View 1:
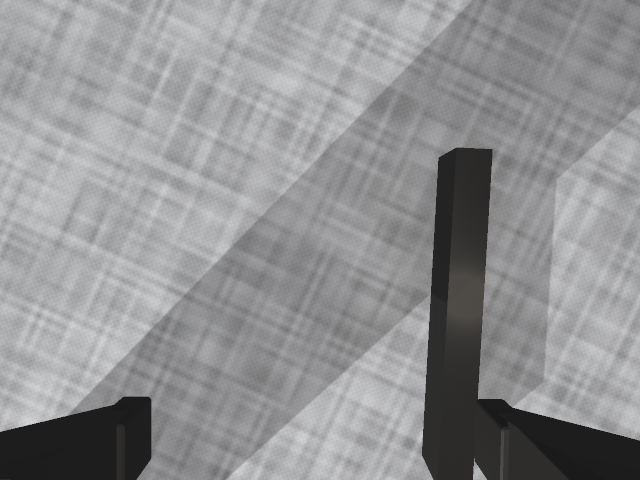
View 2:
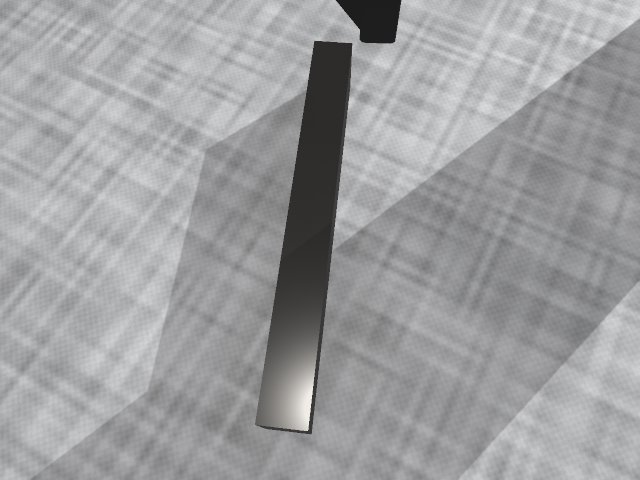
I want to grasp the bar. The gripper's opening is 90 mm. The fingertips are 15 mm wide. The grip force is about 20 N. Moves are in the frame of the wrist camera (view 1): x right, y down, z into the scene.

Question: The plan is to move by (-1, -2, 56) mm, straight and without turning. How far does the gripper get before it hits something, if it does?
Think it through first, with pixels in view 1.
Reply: Path of the gripper's tip: (313, 429) to (314, 363)
Height above the table: 96 mm to 40 mm
Nothing is in the way.
Answer: All the way

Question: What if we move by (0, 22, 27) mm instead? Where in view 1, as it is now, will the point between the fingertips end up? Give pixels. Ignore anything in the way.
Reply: (315, 455)

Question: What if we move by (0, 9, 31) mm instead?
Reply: (315, 413)

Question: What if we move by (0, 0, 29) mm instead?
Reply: (315, 391)
